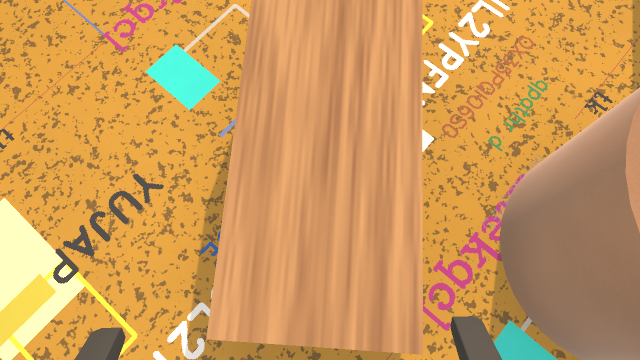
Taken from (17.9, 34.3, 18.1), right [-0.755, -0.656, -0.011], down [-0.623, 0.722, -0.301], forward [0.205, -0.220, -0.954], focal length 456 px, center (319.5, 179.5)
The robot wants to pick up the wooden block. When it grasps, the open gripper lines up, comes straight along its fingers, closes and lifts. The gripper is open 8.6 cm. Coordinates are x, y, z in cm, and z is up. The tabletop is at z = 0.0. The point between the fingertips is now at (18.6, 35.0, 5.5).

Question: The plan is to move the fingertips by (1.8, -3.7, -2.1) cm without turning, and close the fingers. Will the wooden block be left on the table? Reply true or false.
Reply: false

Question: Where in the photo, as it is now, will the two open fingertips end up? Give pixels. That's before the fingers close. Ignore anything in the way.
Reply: (197, 203) and (455, 195)

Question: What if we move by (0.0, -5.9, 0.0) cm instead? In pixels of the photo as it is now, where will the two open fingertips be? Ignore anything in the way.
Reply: (274, 172) and (570, 162)

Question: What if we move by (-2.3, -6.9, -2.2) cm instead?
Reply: (353, 214) and (612, 205)

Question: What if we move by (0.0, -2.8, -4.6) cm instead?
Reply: (232, 270) and (462, 263)

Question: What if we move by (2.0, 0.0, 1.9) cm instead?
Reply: (31, 273) and (400, 261)

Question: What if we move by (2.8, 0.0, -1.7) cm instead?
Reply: (87, 269) and (363, 260)

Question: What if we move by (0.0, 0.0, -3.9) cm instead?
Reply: (171, 330) and (421, 322)
